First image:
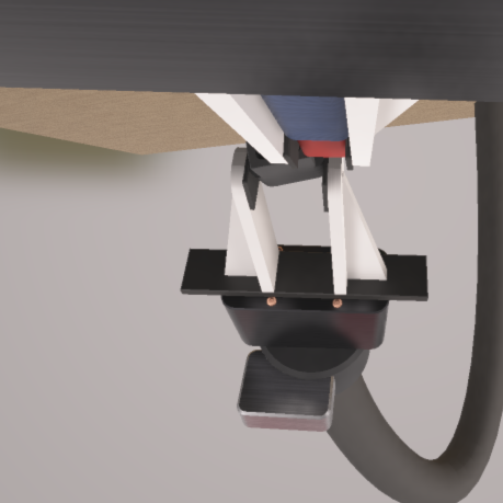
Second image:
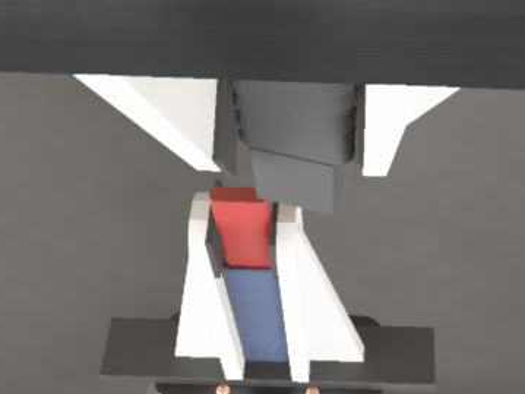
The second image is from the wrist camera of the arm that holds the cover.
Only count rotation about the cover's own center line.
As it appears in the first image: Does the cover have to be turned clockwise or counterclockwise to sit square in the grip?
Clockwise

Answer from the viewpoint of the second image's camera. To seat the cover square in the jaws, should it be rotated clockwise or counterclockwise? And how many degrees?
13 degrees counterclockwise

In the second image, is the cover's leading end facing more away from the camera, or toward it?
Away
